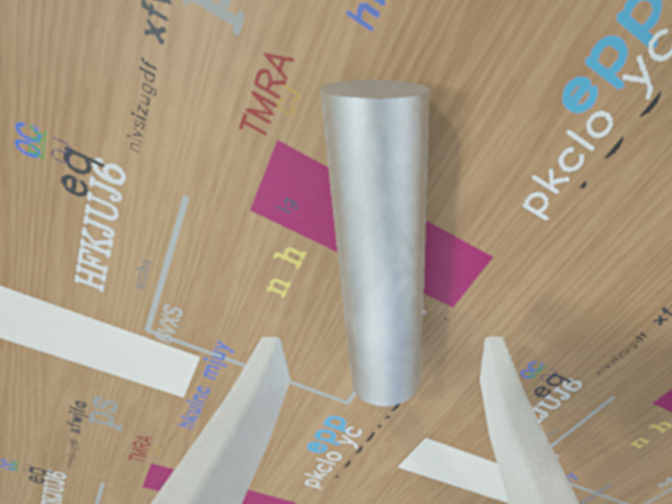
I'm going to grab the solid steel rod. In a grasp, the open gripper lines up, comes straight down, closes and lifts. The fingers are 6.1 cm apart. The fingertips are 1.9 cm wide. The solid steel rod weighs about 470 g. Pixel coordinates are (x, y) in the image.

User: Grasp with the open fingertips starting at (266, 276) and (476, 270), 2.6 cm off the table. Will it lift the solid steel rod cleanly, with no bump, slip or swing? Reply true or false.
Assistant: false
